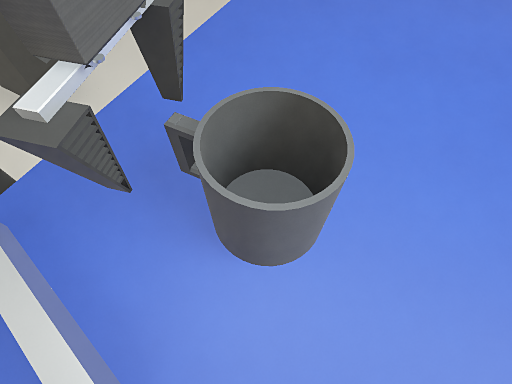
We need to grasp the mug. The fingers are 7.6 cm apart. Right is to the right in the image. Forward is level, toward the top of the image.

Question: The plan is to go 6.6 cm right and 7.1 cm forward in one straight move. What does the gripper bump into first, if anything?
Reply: The mug
